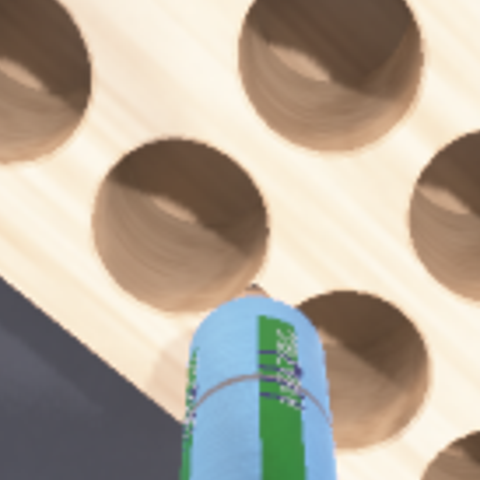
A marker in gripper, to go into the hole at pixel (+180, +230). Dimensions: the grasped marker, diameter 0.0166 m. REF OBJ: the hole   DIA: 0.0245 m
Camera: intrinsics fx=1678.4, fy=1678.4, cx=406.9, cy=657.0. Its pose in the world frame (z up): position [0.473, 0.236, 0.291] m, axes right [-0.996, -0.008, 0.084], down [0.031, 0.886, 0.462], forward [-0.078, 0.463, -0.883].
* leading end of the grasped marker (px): [254, 289]
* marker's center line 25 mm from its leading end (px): [256, 359]
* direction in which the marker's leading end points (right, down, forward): [-0.09, -0.53, 0.84]
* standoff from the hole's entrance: 8.2 mm
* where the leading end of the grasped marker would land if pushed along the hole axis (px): [257, 270]
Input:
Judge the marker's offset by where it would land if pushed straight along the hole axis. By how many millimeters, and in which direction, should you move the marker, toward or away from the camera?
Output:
2.9 mm toward the camera
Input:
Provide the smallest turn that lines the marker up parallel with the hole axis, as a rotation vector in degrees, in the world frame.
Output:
[1, 3, 0]
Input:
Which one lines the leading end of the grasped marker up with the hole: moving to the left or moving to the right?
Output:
left
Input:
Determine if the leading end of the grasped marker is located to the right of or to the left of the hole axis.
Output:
right
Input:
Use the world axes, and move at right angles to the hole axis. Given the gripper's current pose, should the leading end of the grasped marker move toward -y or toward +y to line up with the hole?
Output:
-y
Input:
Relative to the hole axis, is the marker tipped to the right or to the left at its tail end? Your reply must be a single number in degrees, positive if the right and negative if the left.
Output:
3
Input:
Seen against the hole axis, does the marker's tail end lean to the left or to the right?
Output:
right
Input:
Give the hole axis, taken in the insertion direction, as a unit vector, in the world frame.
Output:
[-0.05, -0.06, -1.00]
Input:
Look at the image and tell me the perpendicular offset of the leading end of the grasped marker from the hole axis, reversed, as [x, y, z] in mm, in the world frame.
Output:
[10.5, -5.7, -0.2]
